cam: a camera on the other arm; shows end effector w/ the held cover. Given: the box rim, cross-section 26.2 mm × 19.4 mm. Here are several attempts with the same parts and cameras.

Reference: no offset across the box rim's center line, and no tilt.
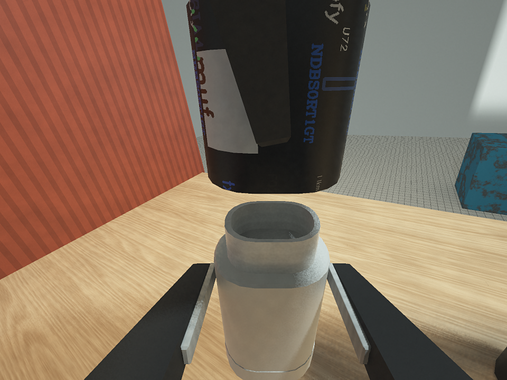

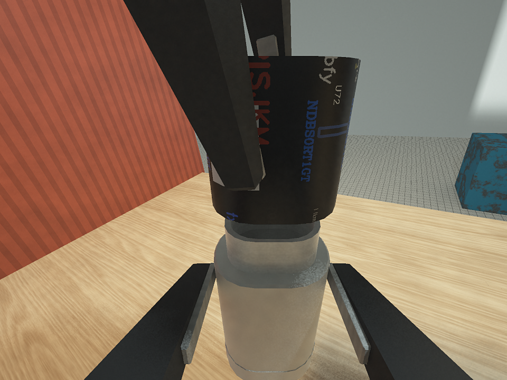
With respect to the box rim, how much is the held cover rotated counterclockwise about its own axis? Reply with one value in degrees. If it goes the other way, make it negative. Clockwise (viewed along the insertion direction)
0.0
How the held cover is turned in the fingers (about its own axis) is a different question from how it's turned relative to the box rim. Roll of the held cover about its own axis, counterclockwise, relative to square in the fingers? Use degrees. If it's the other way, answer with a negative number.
15.9
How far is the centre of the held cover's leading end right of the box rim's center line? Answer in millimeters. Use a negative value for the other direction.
0.2
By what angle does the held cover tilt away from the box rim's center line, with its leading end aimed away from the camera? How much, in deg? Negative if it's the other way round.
-0.4
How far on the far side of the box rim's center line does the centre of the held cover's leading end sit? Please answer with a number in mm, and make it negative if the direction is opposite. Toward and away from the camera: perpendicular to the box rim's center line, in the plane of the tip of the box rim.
0.2
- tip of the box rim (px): (272, 218)

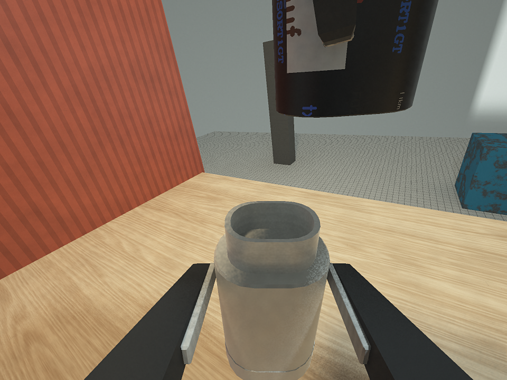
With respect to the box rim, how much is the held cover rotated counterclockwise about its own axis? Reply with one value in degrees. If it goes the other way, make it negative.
0.1
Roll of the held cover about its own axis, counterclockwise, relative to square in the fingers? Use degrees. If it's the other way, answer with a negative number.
18.9
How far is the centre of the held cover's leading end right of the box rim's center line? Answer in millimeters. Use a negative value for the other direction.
14.6
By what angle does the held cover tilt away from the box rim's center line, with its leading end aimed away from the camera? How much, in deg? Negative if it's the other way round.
2.0
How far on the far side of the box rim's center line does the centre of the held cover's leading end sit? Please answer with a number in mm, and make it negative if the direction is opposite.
10.8
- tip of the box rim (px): (272, 218)
